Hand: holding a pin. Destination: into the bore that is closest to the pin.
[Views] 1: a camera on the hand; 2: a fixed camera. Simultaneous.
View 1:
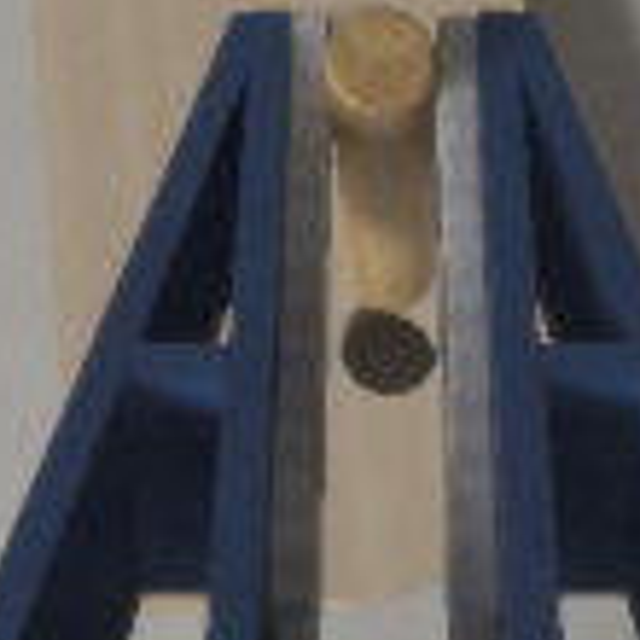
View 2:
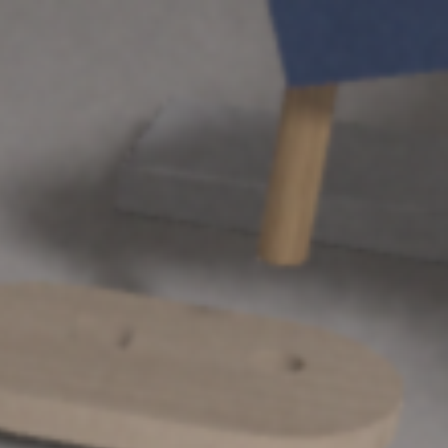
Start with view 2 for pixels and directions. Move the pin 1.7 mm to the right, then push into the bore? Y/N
Yes. It's already straight, so go ahead.
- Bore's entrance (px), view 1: (389, 345)
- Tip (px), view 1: (391, 266)
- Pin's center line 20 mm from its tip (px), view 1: (386, 157)
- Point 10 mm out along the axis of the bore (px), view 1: (392, 303)
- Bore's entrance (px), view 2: (276, 361)
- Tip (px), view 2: (281, 256)
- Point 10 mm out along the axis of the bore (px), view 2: (293, 276)
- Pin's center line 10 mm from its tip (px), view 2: (296, 167)
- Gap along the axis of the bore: 11.9 mm
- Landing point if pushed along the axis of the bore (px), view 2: (261, 358)
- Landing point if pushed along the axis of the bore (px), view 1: (388, 318)
